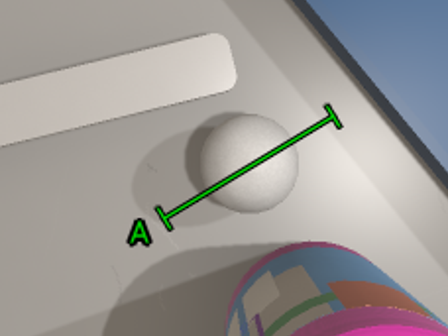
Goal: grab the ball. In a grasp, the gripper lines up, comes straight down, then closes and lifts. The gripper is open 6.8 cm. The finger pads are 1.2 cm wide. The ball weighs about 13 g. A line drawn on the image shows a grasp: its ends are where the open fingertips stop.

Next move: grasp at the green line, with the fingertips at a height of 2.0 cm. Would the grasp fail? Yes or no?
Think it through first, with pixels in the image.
Open fingertips: [164, 218] and [333, 116]
Way in: clear.
The fingers overlap it by 1.4 cm from their tips.
Width at the pads: 3.2 cm
Once gripped, the pads press on it about 10° from head-on.
Weight: about 13 g
Center of mass: [249, 163], 0.1 cm horizontally from the middle of where it's gripped
The pads can hold that.
Answer: No
